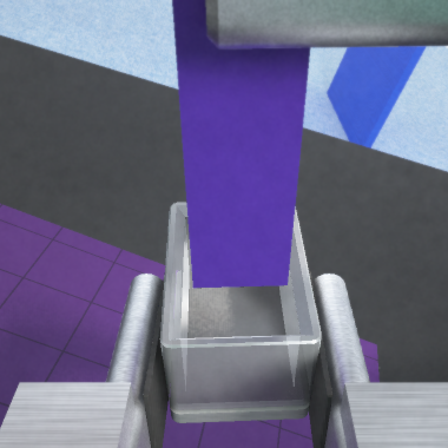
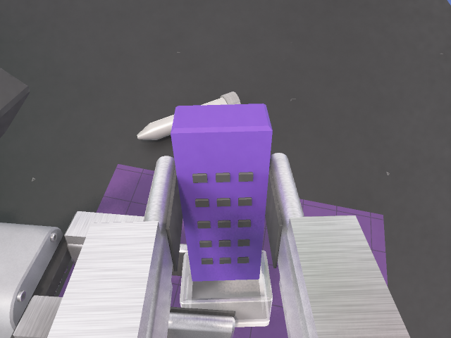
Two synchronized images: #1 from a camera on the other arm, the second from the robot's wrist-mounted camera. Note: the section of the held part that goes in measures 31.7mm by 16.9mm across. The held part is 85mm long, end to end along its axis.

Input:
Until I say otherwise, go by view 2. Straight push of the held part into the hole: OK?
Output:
Yes. It's lined up and straight, so guide it straight in.
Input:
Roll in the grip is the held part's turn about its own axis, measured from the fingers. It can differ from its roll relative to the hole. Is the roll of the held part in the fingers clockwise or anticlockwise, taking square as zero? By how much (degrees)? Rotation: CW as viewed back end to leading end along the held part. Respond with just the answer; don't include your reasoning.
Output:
0°
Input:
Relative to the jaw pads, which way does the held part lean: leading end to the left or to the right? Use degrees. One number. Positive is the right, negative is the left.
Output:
0
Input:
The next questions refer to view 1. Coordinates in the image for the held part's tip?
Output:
(236, 235)
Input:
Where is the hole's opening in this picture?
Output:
(236, 262)
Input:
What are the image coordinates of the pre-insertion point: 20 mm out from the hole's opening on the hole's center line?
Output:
(236, 180)
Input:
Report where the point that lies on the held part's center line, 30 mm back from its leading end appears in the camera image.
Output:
(237, 90)
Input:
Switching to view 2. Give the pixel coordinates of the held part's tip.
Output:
(225, 266)
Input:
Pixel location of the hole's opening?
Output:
(225, 274)
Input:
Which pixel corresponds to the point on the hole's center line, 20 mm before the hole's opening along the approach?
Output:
(224, 250)
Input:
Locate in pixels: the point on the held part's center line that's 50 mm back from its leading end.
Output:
(223, 192)
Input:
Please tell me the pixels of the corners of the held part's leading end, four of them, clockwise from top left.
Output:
(196, 255), (253, 253), (256, 278), (194, 280)
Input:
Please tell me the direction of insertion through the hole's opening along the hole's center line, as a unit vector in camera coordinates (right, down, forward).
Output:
[0.01, 0.77, 0.64]
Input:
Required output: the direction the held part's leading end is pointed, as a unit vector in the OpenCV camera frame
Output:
[0.01, 0.77, 0.64]
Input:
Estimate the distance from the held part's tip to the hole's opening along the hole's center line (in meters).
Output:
0.0072 m
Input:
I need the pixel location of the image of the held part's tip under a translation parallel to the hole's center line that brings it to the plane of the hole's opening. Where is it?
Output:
(225, 274)
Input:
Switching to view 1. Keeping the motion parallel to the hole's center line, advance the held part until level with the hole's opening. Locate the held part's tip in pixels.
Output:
(236, 262)
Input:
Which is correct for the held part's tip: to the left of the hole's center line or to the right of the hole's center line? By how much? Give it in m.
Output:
0.0000 m
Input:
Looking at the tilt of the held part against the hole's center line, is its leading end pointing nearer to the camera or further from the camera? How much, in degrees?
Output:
0°
